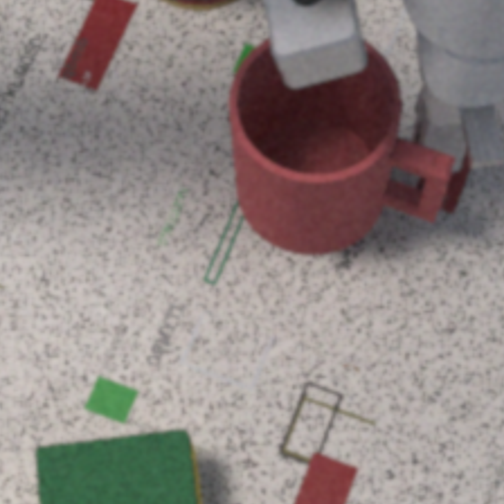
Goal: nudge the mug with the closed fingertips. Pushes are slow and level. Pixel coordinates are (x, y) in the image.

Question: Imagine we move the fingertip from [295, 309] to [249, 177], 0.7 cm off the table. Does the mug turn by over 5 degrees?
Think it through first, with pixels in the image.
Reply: In the image, it goes mostly up.
The center of mass is at [324, 158]. Projected to the push's height, it's at [322, 183].
The push's line passes left of the center of mass.
Pushing up, left of the center of mass, turns it clockwise.
Answer: Yes.
